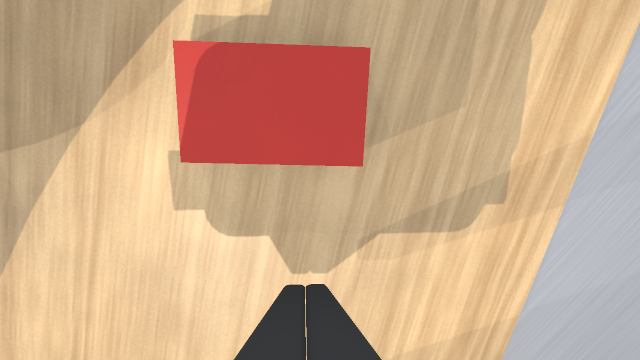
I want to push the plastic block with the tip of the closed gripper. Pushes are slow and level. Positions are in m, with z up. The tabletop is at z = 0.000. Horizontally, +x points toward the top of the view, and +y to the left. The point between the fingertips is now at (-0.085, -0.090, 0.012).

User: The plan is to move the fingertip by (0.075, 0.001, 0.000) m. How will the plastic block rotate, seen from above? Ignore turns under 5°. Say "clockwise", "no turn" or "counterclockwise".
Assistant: counterclockwise
